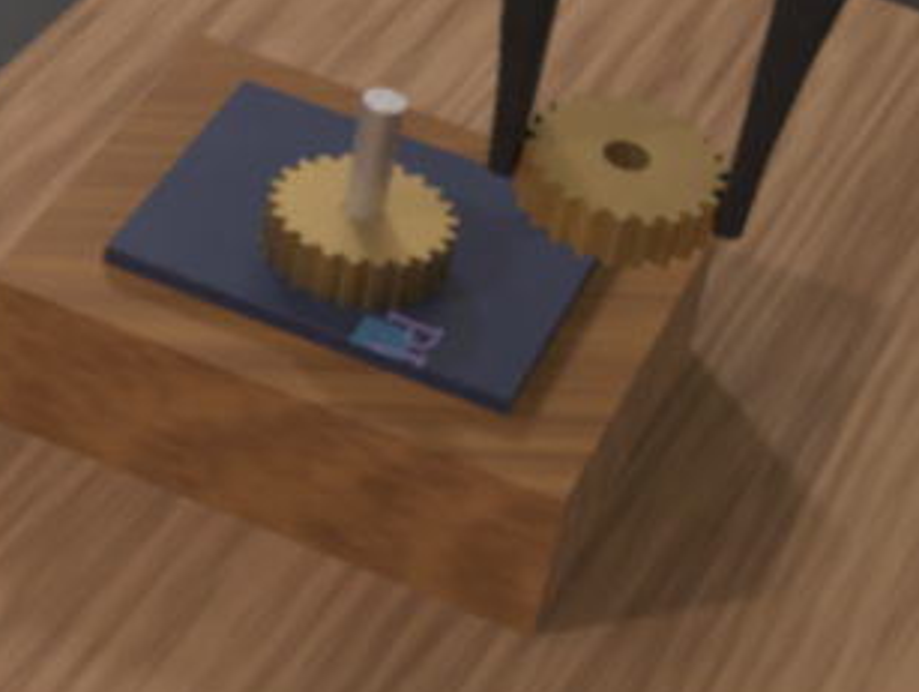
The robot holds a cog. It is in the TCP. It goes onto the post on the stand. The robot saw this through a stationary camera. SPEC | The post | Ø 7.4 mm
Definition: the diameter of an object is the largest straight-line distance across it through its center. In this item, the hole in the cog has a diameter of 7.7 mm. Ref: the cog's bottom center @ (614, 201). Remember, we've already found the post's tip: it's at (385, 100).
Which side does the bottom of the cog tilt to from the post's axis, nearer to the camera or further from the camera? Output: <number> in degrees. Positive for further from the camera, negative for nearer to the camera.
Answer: 5.3
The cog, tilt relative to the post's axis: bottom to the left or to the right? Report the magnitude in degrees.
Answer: 1.1 deg left
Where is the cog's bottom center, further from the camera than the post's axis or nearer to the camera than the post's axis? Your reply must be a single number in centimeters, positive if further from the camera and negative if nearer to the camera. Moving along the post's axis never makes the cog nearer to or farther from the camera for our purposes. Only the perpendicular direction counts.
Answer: -1.99
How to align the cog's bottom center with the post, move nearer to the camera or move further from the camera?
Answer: Further
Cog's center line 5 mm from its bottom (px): (620, 177)
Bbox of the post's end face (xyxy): [363, 88, 406, 112]
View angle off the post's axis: 57.6 deg
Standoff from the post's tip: 0.37 cm
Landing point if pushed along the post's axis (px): (609, 219)
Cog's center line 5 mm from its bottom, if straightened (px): (620, 176)
